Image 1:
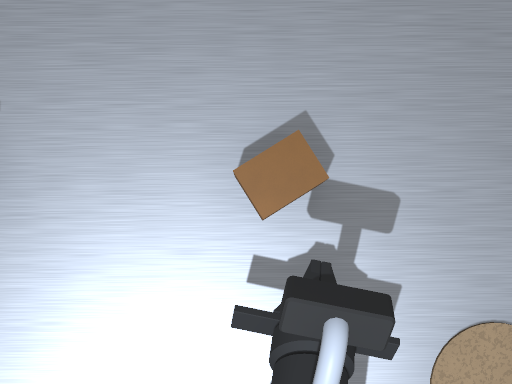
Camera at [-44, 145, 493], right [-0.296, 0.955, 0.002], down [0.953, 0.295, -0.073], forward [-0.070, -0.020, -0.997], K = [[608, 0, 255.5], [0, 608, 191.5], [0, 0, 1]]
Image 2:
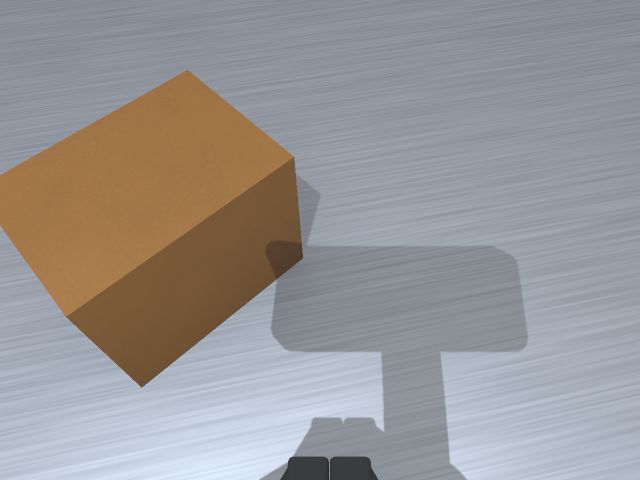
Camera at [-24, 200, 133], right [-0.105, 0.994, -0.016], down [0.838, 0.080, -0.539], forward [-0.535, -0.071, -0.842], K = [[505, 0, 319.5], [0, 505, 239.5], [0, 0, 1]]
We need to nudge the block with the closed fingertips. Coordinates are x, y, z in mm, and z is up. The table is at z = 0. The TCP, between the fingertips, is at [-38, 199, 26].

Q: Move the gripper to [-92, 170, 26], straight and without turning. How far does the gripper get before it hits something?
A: About 49 mm
